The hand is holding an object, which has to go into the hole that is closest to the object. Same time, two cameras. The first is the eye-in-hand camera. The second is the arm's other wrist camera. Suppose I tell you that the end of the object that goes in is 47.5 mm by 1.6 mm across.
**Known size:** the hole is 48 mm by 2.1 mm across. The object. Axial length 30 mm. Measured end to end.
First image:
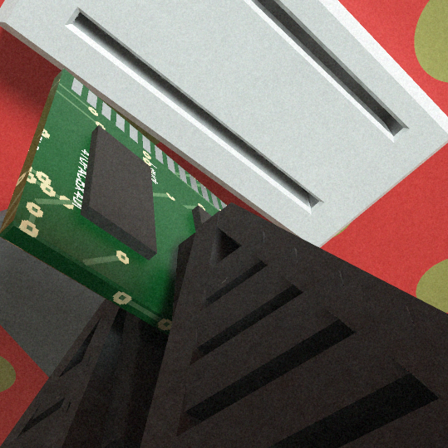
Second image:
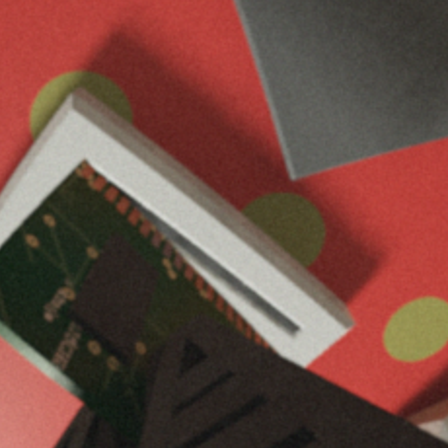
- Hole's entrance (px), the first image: x=210, y=125
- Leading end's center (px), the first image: x=207, y=195
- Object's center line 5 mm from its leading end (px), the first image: x=212, y=215
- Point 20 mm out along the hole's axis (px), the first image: x=210, y=194
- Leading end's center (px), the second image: x=208, y=287
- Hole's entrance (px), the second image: x=201, y=257
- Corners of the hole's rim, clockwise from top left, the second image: x=87, y=163, x=302, y=329, x=294, y=336, x=79, y=173
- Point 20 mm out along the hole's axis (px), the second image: x=206, y=327
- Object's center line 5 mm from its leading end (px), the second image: x=204, y=308
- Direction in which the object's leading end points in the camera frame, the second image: [0.08, -0.60, 0.80]
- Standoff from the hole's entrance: 15.2 mm
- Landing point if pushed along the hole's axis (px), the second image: x=204, y=239
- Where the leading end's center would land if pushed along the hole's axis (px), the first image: x=208, y=143

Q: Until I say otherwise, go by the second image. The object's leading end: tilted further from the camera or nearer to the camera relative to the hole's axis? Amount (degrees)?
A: Nearer, 1°

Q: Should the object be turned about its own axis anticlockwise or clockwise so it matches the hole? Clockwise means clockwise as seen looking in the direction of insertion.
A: Anticlockwise

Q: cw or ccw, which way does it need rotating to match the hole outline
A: ccw

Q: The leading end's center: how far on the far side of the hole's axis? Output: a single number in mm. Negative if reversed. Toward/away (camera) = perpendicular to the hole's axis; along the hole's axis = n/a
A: -3.2

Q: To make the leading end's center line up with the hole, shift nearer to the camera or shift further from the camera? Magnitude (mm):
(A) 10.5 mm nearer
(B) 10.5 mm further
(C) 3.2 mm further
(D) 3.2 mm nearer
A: C

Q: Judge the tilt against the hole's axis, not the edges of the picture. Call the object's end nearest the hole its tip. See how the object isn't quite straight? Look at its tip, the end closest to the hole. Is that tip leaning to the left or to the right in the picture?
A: Right

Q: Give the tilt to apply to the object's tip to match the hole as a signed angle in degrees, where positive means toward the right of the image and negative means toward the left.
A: -8°

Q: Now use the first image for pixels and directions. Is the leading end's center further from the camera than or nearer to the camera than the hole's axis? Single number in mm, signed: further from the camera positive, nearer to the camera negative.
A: 3.2
